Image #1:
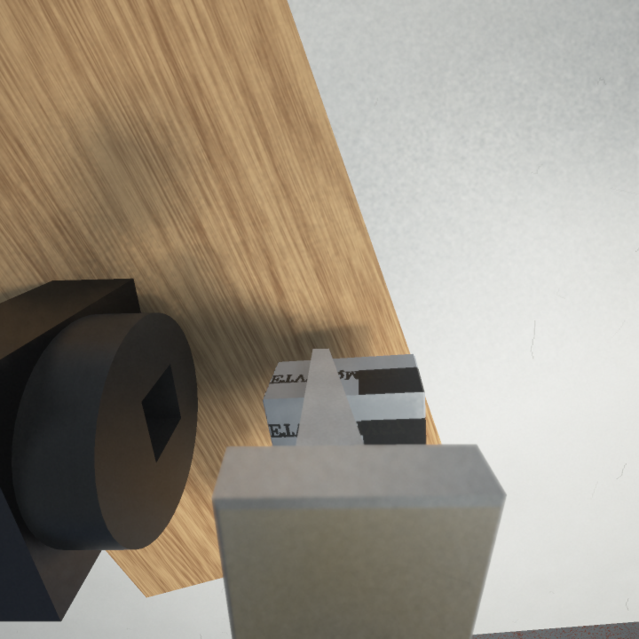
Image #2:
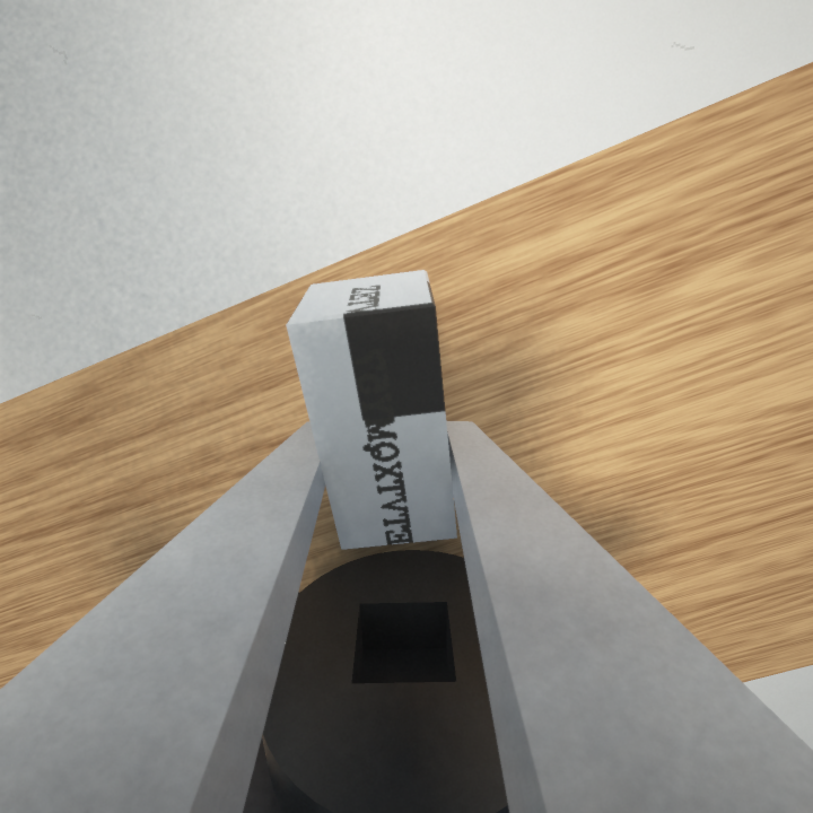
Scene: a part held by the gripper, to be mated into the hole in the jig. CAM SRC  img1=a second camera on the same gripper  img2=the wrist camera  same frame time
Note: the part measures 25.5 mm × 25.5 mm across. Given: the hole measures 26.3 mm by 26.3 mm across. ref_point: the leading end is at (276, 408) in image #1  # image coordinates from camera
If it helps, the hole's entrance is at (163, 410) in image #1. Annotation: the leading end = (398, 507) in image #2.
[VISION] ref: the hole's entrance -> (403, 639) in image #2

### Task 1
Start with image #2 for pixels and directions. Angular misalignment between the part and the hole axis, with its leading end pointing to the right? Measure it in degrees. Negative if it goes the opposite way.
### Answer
6
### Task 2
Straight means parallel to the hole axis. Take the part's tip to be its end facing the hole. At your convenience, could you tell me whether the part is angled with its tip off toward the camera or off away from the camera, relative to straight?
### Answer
Away
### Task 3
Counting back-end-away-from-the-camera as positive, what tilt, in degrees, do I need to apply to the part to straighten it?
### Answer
6 degrees
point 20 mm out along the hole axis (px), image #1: (215, 410)
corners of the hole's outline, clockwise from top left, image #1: (170, 363), (181, 418), (156, 463), (141, 401)
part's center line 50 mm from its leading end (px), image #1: (412, 402)
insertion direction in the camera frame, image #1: [-1.00, 0.02, 0.03]
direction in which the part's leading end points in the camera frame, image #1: [-0.98, 0.08, 0.16]
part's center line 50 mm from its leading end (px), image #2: (366, 307)
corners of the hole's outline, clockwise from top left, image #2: (359, 603), (447, 601), (456, 681), (351, 683)
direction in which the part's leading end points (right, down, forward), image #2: [0.13, 0.88, 0.47]
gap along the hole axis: 42.9 mm
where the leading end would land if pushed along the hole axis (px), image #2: (403, 638)
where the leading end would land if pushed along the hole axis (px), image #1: (163, 410)
